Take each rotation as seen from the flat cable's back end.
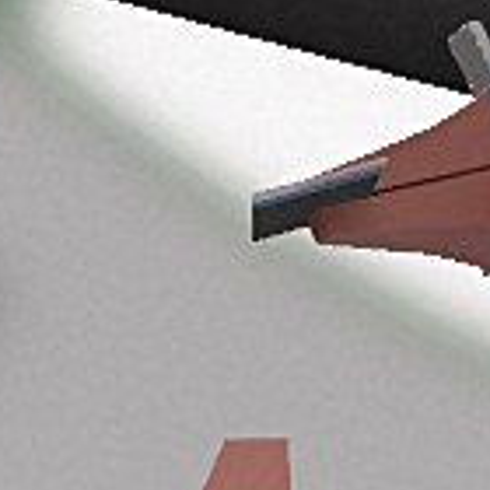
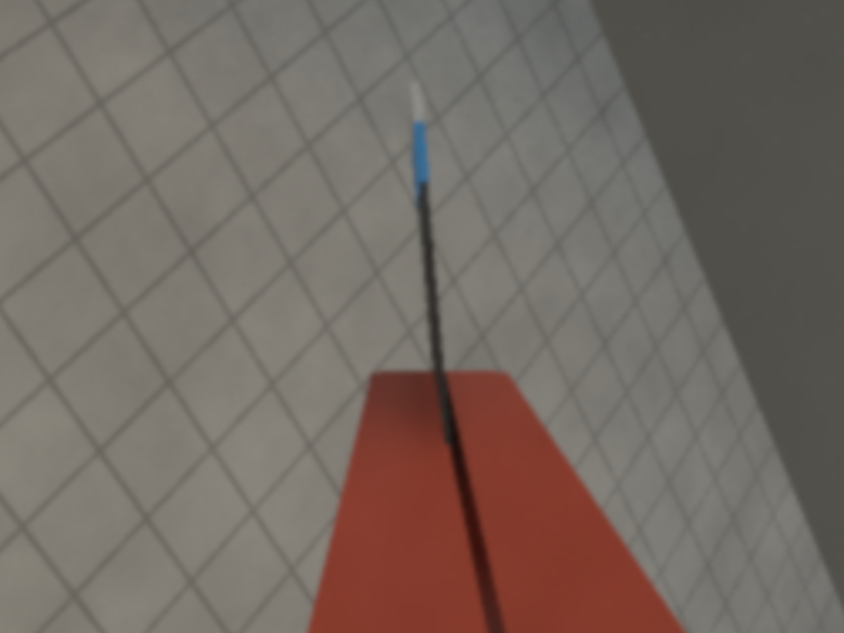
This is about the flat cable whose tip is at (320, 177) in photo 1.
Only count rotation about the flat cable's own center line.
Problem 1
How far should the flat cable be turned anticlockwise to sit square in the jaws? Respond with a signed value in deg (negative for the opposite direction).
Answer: -5

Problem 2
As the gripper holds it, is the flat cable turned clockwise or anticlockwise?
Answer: anticlockwise
